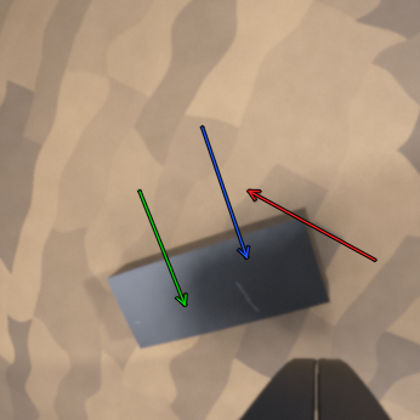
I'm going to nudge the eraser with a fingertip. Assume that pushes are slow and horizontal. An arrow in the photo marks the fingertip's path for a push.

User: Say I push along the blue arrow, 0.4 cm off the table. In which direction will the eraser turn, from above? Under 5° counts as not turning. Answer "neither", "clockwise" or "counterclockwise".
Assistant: clockwise
